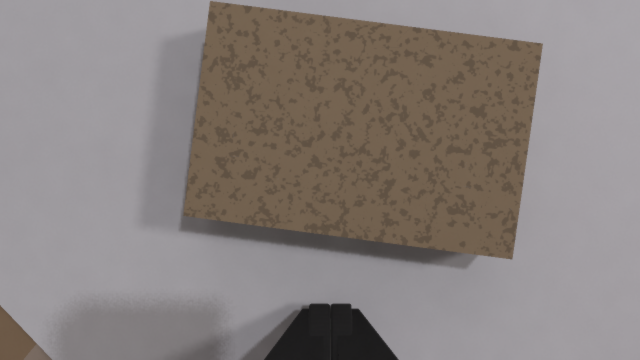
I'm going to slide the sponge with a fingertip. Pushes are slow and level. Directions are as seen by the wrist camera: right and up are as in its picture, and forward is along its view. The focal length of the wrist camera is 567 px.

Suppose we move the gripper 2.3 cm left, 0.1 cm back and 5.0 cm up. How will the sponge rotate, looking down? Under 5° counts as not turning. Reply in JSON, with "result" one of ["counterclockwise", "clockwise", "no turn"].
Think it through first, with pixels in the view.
The push goes from (330, 327) to (258, 173).
In the view, it goes mostly up.
The center of mass is at (359, 133).
The push's line passes left of the center of mass.
Pushing up, left of the center of mass, turns it clockwise.
Answer: {"result": "clockwise"}

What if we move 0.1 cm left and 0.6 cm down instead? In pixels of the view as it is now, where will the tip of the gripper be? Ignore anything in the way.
(326, 345)
